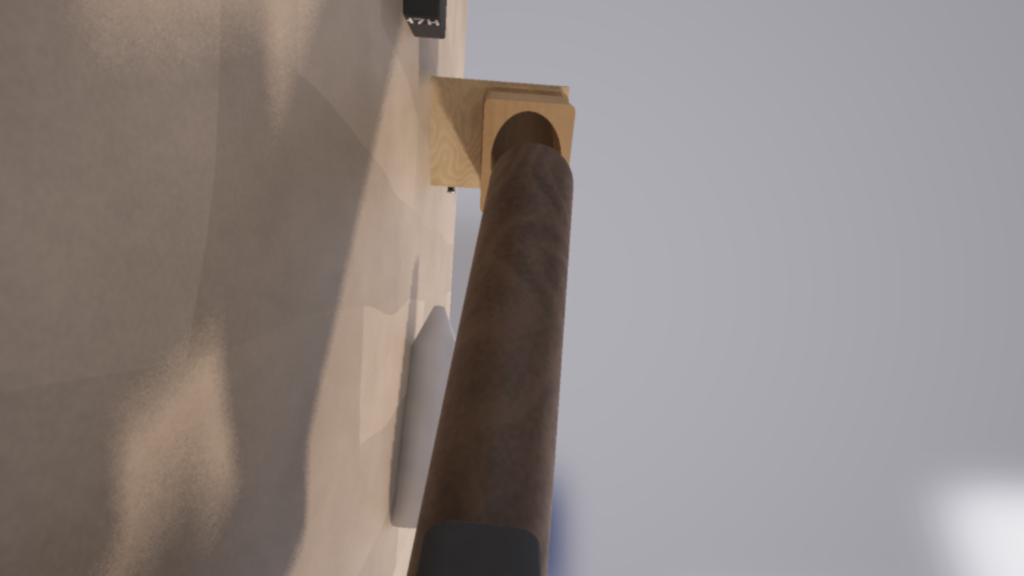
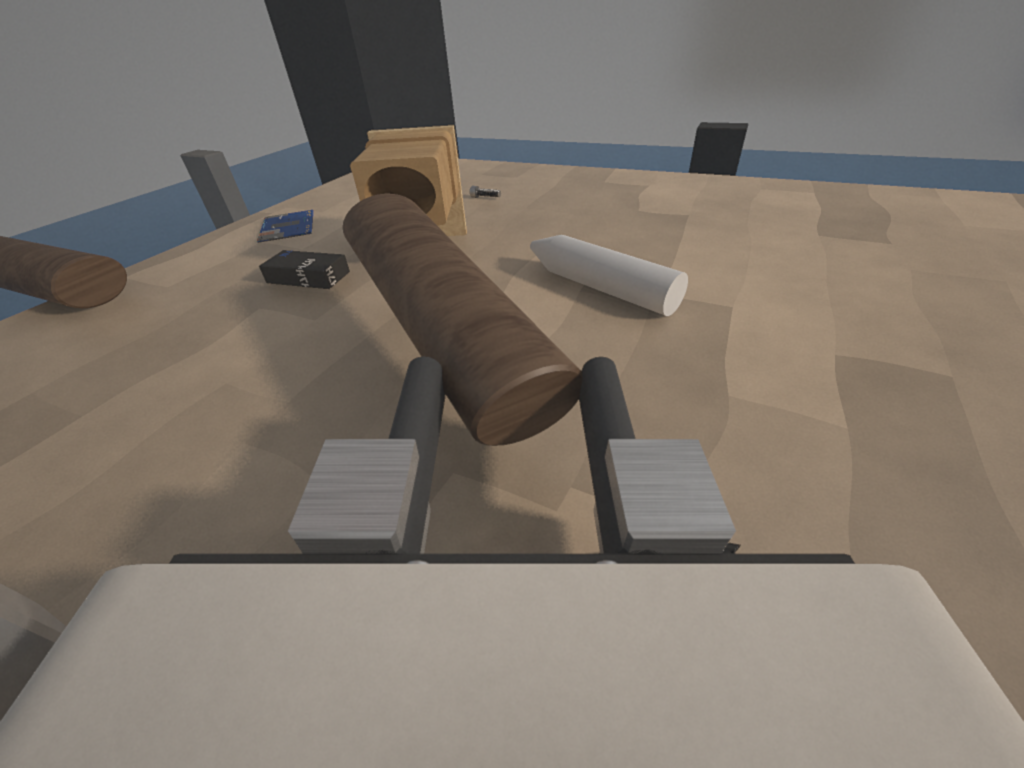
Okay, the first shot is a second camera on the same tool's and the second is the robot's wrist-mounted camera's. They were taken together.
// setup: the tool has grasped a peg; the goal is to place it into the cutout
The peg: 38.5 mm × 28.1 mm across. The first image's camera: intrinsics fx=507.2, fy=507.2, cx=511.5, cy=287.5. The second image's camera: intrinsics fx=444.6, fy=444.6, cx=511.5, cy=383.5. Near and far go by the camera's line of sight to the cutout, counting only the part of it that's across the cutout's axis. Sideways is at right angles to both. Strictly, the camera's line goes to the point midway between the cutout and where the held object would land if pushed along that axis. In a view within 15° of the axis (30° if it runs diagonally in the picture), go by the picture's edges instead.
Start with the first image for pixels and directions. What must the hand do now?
Swing the peg's tail end 7.4 deg right and 28.8 deg up in the image, pivoting on its leading end. Turn it 3.3 deg counterclockwise, as seen from its tail end. Then guide it straight in.

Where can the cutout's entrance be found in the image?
[525, 161]

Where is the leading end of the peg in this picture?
[531, 187]

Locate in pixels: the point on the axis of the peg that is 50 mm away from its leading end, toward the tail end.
[513, 311]

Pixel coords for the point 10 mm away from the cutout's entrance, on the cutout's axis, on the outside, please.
[526, 166]

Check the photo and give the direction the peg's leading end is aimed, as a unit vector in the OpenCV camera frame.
[0.12, -0.81, 0.58]

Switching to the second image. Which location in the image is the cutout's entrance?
[400, 194]

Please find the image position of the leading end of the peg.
[382, 223]

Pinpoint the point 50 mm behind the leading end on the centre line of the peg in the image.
[421, 270]

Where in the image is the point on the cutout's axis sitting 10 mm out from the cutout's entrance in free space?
[396, 200]

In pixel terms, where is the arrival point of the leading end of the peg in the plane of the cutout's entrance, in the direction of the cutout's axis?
[400, 194]

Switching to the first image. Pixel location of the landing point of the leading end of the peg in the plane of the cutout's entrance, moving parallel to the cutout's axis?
[526, 161]
